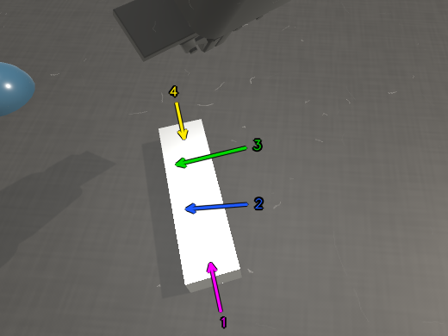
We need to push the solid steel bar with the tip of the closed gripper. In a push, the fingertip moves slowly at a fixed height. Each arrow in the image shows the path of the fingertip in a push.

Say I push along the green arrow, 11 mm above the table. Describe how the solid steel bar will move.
It slides, and turns counterclockwise by about 30° (seen from above).
